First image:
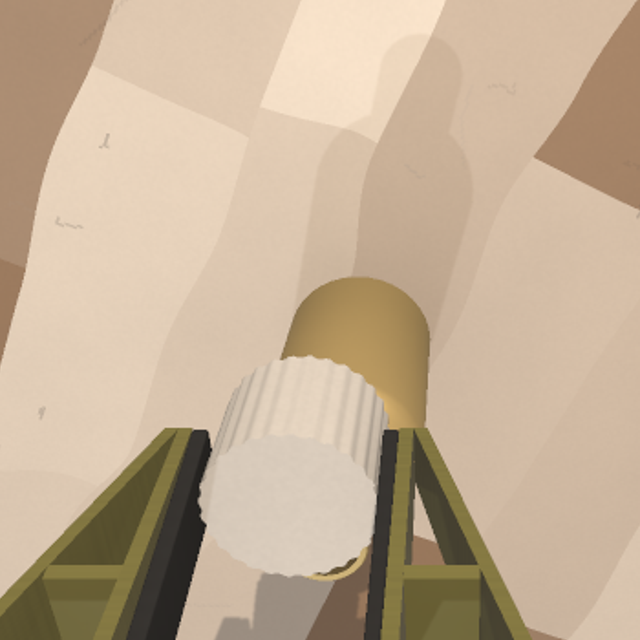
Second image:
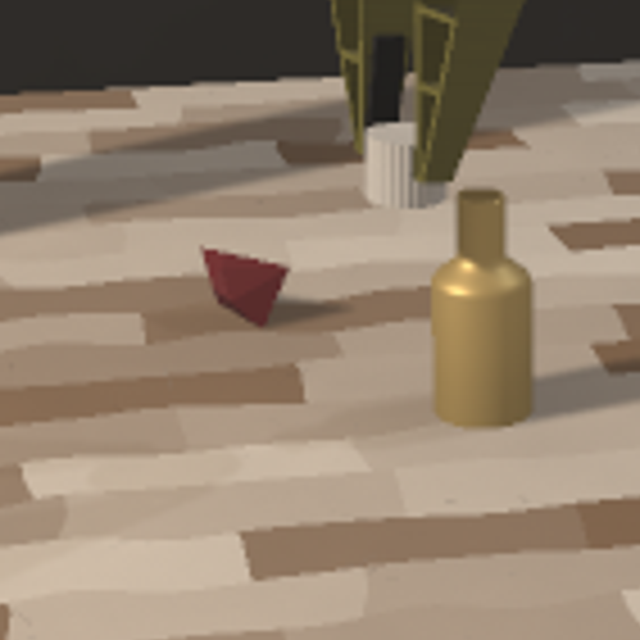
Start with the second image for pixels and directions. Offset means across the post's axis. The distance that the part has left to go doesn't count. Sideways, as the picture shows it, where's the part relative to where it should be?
Too far left
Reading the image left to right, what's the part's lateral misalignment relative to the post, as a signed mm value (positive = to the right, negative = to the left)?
-17.4 mm
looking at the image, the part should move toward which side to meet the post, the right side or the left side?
the right side
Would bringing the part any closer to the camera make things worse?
Yes
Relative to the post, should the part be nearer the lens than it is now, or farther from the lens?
Farther
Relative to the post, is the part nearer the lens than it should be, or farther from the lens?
Nearer
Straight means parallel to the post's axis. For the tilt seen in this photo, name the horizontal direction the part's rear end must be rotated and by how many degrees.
Left, 2°
